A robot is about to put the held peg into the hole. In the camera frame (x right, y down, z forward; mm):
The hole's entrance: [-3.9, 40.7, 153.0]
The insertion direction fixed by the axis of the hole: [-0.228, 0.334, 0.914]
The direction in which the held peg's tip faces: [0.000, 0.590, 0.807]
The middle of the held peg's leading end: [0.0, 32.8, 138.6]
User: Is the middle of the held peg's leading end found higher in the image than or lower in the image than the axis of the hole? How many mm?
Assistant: higher, 2.4 mm
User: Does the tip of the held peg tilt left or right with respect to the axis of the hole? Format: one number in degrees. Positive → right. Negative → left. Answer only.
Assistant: 12.7
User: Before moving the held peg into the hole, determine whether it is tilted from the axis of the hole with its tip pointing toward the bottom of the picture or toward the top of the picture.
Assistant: down
